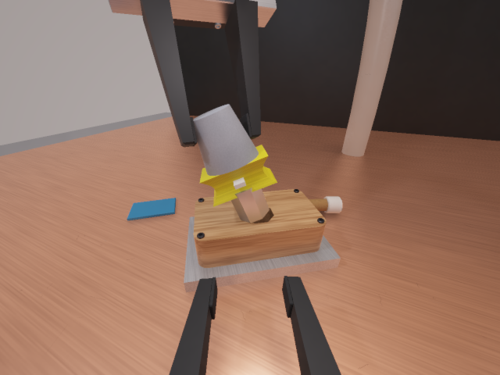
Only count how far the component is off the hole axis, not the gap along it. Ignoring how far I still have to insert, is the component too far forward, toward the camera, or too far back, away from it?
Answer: It's too far forward.
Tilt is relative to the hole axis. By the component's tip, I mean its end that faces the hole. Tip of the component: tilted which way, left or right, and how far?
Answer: 20° to the right
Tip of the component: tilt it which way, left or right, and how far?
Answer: 20° to the left
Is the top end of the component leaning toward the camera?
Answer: Yes
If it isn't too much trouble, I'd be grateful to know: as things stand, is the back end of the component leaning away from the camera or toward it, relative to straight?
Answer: Toward
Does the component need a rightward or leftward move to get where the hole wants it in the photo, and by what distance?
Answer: Rightward, 3 mm
